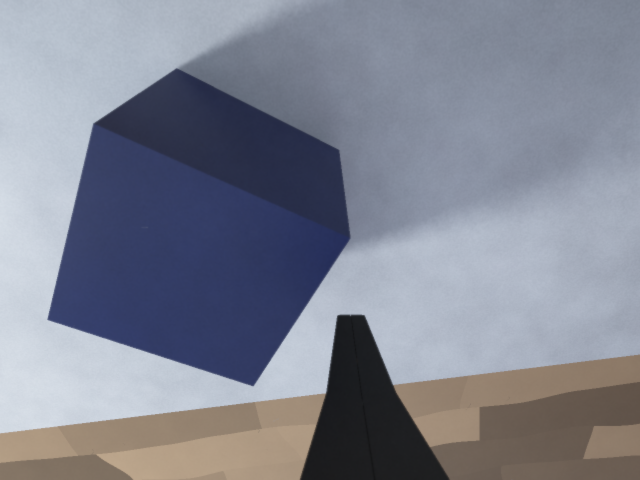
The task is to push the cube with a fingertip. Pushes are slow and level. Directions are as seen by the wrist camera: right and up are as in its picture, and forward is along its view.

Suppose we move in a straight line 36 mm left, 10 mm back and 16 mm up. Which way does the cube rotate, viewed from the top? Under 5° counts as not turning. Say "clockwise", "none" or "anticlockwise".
none
